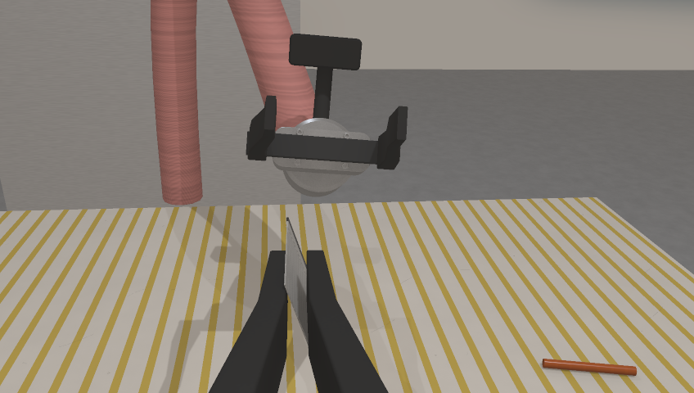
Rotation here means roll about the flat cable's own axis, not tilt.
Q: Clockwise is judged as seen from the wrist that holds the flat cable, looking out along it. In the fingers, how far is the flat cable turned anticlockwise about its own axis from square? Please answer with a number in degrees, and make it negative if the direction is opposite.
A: 19

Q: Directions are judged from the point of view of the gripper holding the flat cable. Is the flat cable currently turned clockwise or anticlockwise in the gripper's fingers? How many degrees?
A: 19° anticlockwise
